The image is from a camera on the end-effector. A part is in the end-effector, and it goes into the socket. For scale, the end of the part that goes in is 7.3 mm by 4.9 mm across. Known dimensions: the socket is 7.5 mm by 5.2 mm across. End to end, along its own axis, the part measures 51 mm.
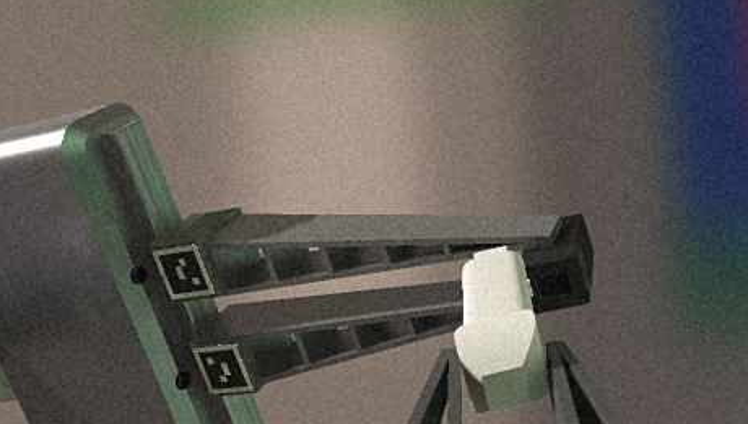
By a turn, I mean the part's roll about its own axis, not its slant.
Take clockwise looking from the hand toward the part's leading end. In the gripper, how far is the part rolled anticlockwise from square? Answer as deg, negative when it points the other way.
+11
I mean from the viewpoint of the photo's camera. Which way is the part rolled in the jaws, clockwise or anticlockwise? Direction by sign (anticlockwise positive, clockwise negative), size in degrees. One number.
+11
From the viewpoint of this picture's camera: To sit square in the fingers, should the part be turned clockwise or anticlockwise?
Clockwise
